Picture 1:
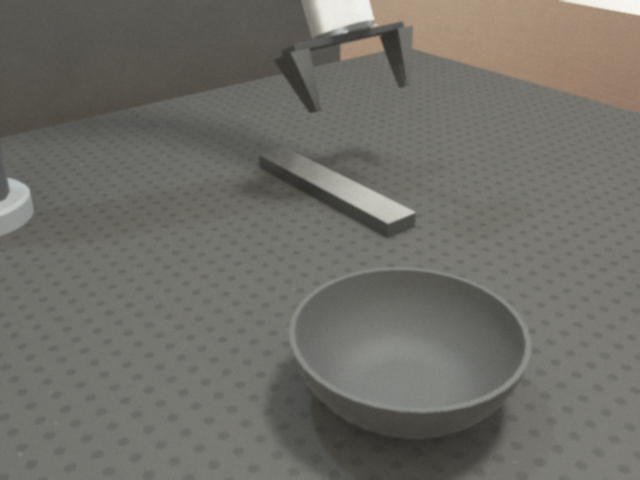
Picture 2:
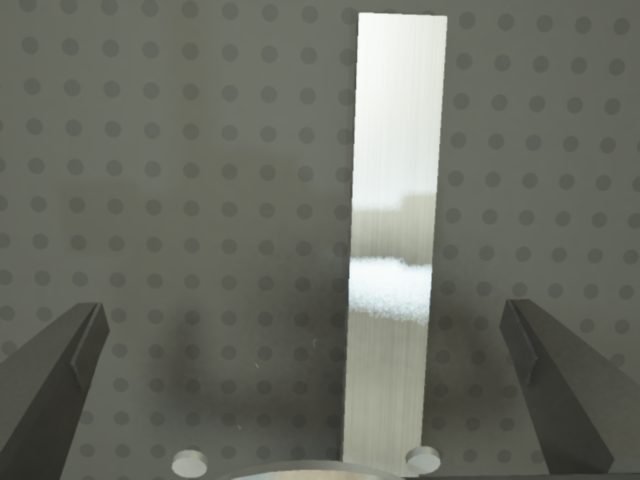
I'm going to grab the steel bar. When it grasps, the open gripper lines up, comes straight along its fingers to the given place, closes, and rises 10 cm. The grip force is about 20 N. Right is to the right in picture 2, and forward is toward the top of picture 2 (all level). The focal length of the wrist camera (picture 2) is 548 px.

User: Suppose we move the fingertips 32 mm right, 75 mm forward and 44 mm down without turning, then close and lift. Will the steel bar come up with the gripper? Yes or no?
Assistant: No

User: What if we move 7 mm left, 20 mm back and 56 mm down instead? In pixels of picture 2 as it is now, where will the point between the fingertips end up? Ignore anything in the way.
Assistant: [288, 323]

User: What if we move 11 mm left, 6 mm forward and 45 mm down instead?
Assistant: [273, 256]
